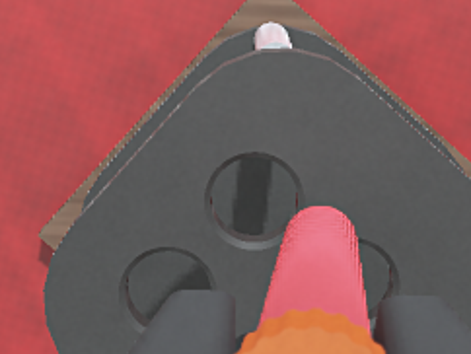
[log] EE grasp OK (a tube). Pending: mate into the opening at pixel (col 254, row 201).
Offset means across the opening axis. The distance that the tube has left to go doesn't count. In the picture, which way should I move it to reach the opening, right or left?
left
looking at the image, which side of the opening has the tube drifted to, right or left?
right
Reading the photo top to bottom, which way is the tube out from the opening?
Toward the bottom
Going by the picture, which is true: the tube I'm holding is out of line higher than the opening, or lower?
lower
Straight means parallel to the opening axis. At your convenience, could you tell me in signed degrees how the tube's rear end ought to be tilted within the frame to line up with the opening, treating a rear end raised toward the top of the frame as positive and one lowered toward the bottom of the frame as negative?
-6°
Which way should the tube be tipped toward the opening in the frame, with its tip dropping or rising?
rising
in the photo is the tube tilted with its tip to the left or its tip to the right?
right
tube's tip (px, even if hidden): [320, 241]
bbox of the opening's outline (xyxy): [210, 158, 298, 243]
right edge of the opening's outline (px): [298, 201]
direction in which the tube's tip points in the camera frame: [0.08, -0.08, 0.99]
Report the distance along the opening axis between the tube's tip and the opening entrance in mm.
Can't tell exactly when looking along the axis: about 0 to 15 mm. A look from the side would settle it.
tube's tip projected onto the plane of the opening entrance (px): [317, 229]
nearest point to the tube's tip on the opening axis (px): [254, 211]
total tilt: 7 deg
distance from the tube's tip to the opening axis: 8.6 mm
